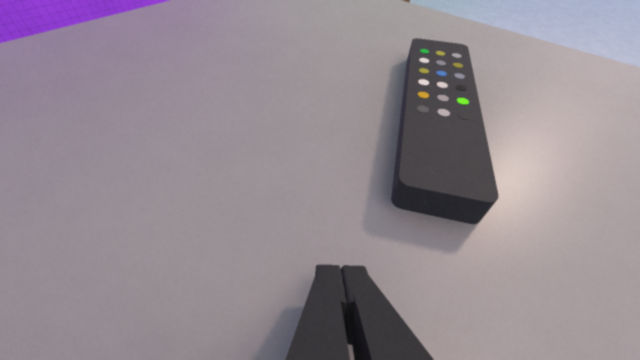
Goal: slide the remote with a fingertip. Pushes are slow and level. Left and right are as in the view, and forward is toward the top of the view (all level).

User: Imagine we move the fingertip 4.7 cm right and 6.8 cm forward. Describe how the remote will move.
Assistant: It slides along with almost no turn.

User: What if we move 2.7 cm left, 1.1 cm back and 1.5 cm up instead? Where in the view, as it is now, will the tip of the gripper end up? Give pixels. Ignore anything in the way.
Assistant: (261, 299)

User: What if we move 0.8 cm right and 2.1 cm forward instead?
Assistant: (356, 234)

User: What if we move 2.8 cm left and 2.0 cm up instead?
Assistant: (261, 257)
